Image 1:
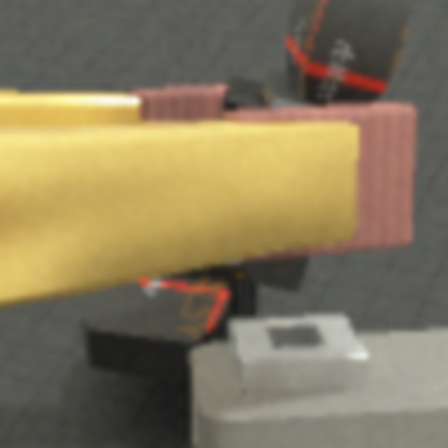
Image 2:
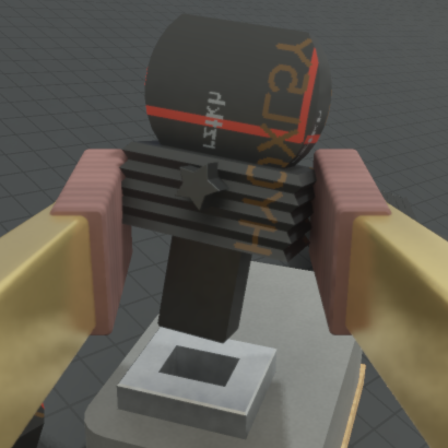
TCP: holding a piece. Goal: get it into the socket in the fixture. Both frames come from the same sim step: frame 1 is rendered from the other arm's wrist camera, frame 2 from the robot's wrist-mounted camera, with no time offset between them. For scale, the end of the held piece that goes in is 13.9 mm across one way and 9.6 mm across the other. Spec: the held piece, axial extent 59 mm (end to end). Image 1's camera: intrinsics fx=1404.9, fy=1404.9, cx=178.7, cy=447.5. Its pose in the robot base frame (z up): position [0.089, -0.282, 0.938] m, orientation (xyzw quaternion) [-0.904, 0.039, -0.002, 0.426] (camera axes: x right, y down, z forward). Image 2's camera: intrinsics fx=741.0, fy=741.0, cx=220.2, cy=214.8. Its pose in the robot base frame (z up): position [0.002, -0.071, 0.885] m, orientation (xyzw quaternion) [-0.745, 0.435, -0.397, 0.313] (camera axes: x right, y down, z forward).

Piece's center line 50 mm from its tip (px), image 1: (349, 10)
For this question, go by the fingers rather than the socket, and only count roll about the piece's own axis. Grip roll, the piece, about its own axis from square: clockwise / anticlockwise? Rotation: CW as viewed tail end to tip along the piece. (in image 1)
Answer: Clockwise
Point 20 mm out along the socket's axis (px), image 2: (199, 282)
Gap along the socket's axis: 12.4 mm
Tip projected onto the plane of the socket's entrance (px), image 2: (198, 380)
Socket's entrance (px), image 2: (199, 365)
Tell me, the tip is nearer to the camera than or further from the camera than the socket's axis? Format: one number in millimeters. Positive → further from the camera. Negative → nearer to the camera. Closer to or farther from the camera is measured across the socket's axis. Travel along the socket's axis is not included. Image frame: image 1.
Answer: -1.9
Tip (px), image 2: (198, 329)
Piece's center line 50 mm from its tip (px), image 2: (242, 75)
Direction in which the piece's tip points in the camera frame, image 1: [-0.25, 0.88, 0.39]
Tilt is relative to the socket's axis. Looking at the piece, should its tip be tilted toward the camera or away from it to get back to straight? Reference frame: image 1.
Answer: toward
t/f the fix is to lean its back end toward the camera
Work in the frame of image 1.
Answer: false
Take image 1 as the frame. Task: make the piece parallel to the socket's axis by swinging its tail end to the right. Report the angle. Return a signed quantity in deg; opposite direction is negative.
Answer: -17.5
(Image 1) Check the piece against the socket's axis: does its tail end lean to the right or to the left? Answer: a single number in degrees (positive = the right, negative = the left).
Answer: 17.5
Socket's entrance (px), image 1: (295, 336)
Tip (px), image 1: (269, 276)
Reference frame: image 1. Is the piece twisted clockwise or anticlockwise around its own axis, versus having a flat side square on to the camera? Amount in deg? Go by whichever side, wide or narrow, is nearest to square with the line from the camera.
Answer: Hard to tell from this view: probably between 8.0° clockwise and 21.0° anticlockwise. I'd look again from closer, or from another side.
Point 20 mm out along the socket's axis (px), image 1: (293, 234)
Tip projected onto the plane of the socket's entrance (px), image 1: (271, 339)
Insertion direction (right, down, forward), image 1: [0.05, 0.93, 0.35]
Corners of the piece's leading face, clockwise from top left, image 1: (243, 260), (288, 271), (296, 293), (249, 282)
